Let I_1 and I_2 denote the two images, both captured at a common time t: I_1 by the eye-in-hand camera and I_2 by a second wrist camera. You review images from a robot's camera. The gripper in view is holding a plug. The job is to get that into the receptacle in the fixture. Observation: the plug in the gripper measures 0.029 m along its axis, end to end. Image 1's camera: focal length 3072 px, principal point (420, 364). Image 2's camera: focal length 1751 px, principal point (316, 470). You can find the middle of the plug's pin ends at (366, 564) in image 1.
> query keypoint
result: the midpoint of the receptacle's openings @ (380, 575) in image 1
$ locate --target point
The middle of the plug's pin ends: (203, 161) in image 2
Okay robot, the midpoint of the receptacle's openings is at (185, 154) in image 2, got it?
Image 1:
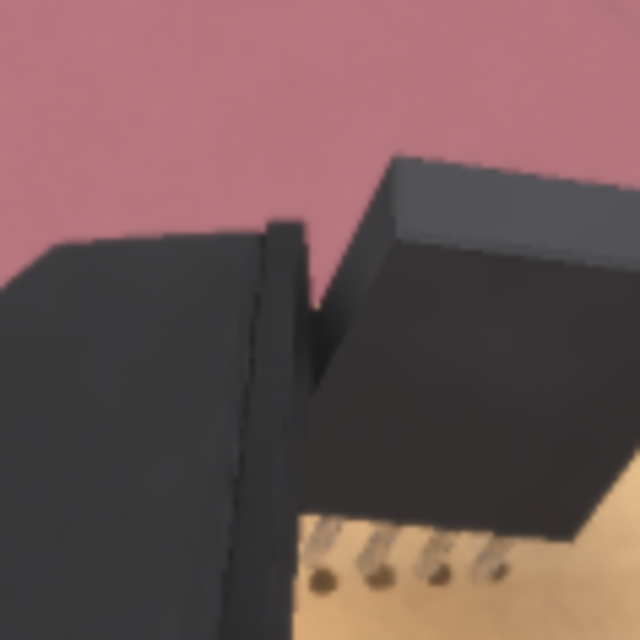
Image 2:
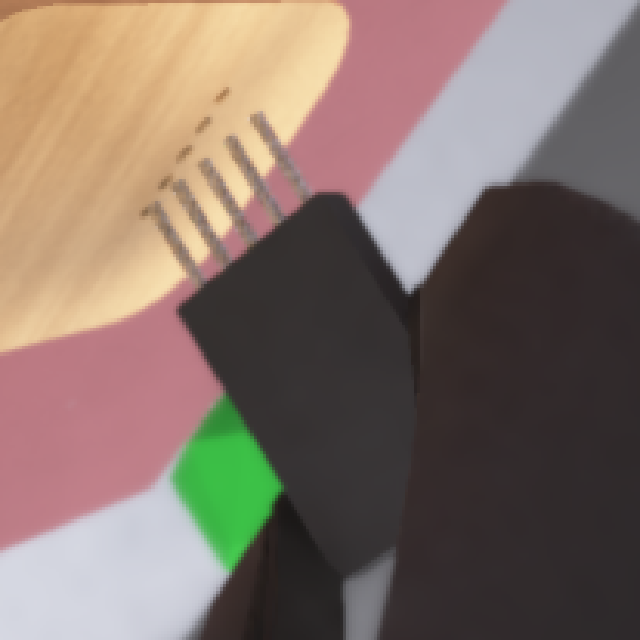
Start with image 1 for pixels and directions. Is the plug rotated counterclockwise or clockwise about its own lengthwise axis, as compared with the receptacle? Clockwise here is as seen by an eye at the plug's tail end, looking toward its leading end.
Clockwise
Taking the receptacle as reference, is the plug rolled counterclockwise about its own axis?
No
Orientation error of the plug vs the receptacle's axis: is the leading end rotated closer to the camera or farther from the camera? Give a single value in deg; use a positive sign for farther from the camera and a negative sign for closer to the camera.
1
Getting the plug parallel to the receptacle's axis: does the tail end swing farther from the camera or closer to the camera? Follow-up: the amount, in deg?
Farther, 1°
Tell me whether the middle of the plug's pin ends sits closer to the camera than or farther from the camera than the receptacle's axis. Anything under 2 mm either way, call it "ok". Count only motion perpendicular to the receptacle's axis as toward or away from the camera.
ok
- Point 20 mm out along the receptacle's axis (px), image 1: (396, 336)
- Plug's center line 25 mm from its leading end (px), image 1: (543, 277)
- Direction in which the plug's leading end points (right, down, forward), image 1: [-0.28, 0.48, 0.83]
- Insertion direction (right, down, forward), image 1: [-0.04, 0.52, 0.85]
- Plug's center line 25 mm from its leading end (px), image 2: (396, 474)
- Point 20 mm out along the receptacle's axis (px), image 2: (389, 355)
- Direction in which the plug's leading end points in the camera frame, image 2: [-0.52, -0.85, 0.13]
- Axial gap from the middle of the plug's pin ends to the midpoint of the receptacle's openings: 1.5 mm
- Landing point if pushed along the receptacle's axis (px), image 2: (188, 147)
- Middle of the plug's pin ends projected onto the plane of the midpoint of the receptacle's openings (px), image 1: (365, 580)
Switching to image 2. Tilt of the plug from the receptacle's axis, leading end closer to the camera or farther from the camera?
Closer
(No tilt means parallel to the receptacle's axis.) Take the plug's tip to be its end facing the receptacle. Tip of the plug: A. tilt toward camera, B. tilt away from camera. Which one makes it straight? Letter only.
B
